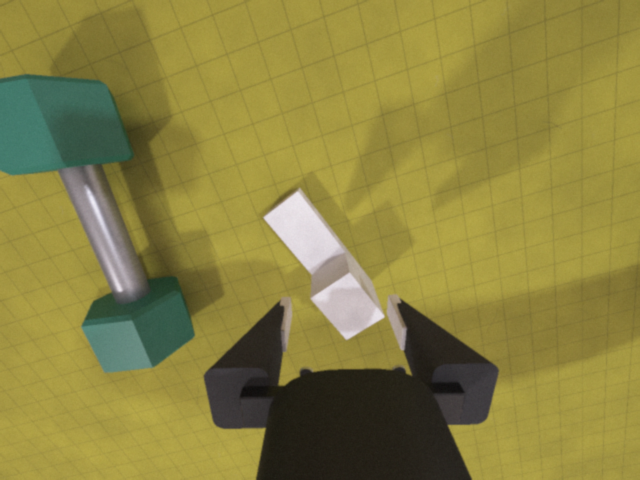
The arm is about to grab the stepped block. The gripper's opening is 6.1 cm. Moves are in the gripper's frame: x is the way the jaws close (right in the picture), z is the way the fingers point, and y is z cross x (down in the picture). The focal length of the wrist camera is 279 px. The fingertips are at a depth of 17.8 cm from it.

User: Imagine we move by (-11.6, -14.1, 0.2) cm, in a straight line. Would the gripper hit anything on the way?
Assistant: No

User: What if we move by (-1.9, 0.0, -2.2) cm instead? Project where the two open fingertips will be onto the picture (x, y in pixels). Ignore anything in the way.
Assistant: (253, 329) and (362, 327)

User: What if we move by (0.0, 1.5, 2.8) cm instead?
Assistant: (296, 303) and (377, 301)
